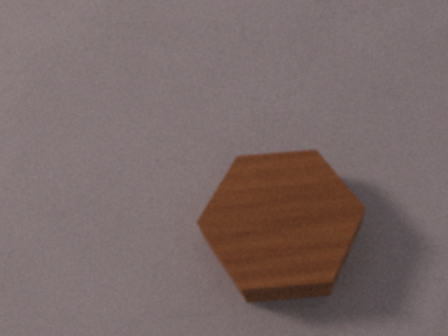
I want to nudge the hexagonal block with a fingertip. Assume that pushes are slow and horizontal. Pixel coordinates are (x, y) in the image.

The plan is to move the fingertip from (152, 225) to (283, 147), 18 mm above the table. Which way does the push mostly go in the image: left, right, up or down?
right

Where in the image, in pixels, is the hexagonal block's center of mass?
(282, 224)

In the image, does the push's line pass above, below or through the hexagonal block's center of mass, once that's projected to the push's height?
Above it

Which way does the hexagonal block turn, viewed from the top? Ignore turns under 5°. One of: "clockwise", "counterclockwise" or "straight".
clockwise
